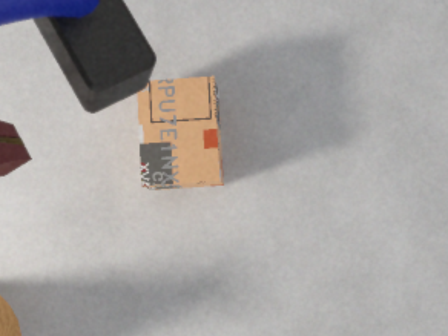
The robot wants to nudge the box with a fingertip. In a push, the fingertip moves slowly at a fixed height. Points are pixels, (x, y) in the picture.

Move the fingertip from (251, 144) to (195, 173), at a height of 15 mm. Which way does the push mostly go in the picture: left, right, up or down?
left

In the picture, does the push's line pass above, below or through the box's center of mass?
Below it

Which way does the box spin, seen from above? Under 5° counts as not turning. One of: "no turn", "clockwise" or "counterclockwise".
clockwise
